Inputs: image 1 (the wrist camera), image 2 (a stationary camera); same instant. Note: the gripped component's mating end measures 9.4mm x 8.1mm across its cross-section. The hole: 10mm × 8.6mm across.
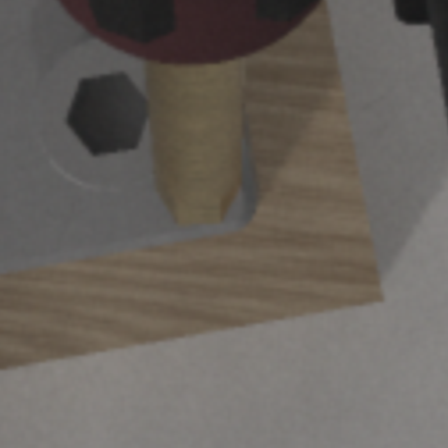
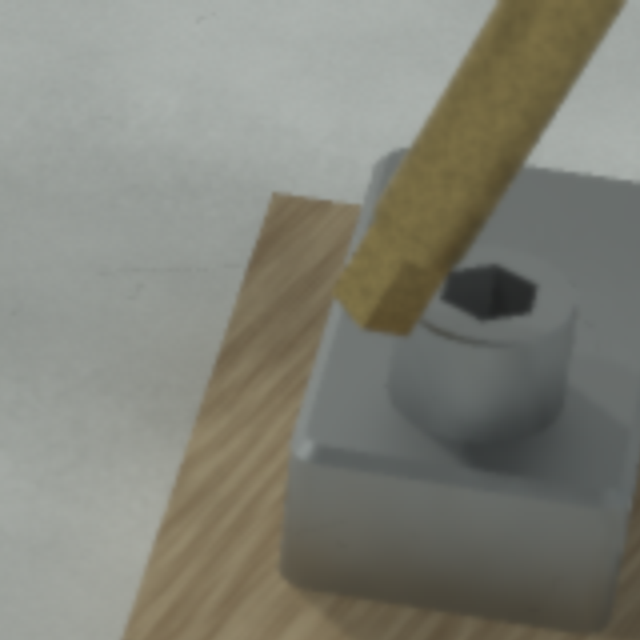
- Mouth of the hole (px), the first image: (108, 113)
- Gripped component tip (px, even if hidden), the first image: (198, 189)
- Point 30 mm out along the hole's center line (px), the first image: (74, 123)
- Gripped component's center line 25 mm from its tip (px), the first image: (195, 111)
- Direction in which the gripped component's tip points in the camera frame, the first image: [0.01, 0.51, 0.86]
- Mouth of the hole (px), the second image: (489, 292)
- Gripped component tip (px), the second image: (375, 304)
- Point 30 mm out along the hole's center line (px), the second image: (528, 6)
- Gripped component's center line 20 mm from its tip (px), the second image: (468, 152)
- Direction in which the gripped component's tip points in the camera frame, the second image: [-0.32, 0.54, 0.78]
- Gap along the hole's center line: 2.5 mm
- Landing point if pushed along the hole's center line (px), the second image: (372, 327)
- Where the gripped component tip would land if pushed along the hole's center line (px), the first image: (199, 187)

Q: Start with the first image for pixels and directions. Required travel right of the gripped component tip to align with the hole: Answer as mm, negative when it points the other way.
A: -10.2

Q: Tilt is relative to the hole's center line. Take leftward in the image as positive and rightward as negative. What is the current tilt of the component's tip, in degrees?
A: 3°

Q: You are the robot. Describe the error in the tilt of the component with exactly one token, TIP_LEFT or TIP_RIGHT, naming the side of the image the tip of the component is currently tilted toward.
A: TIP_LEFT

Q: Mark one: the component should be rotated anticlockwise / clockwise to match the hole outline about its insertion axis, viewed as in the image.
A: anticlockwise

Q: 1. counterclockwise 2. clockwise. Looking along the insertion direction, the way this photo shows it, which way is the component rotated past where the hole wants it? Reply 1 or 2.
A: 2

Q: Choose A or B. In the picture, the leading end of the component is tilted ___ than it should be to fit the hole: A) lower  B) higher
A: A

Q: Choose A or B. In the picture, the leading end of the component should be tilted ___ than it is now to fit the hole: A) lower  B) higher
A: B

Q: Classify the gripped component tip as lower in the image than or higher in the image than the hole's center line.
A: Lower

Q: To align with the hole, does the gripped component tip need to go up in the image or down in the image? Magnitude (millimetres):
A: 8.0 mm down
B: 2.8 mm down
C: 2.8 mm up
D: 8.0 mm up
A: D

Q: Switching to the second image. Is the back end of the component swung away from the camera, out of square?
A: No

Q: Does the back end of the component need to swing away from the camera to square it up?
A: Yes

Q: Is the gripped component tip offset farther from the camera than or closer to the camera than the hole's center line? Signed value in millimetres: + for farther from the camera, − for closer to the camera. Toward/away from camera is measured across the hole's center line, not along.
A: -7.8

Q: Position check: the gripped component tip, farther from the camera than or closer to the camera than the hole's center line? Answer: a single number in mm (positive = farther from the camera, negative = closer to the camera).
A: -7.8
